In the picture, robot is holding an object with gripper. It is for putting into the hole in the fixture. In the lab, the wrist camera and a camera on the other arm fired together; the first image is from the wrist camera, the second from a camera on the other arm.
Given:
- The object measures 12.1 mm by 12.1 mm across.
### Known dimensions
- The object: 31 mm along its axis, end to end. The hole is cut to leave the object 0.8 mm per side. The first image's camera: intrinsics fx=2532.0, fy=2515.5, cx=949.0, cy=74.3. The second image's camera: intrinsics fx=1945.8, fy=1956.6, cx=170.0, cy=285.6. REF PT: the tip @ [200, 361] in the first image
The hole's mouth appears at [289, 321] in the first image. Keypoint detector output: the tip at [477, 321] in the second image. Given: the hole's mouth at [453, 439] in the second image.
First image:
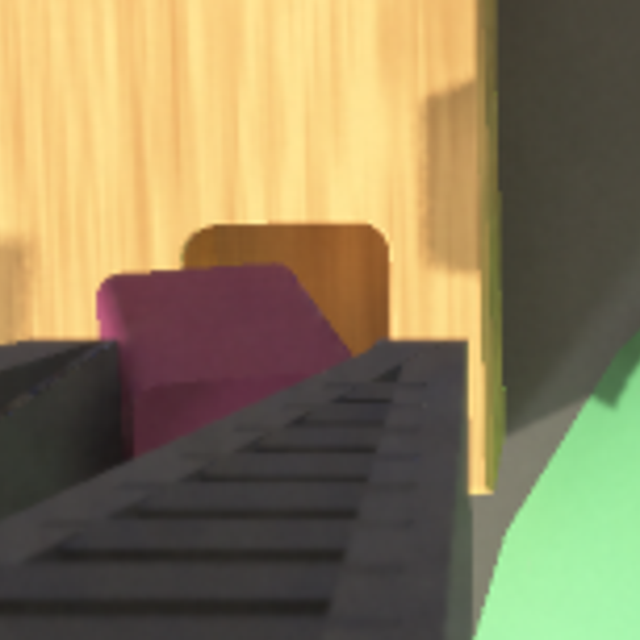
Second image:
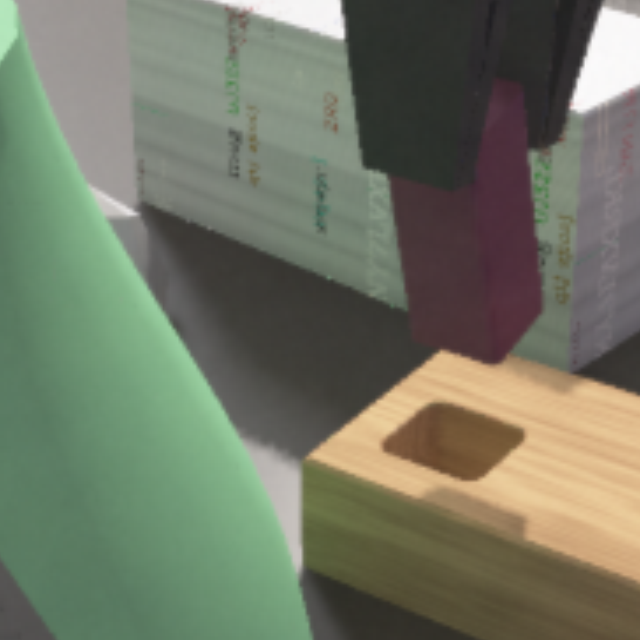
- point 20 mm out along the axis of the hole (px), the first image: [247, 390]
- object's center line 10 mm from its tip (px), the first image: [216, 397]
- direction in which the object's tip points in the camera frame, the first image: [-0.37, -0.11, 0.92]
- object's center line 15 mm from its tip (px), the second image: [465, 222]
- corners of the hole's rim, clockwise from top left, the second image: [374, 447], [434, 398], [532, 432], [474, 484]
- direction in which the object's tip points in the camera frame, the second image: [0.19, 0.76, 0.62]
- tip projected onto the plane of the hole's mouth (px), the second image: [473, 428]
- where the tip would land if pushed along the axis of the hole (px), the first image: [235, 313]
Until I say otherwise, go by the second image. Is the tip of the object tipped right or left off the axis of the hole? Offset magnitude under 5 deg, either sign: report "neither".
right
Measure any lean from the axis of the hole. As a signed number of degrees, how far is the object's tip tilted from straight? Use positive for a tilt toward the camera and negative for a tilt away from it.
-13°
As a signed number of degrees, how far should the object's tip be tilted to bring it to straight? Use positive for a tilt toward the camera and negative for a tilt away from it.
+13°
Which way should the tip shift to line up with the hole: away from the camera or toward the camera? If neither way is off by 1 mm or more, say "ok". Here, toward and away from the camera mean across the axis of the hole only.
toward
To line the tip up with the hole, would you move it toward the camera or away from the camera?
toward
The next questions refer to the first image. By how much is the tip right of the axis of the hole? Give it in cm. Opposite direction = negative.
-0.36
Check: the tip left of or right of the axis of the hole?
left
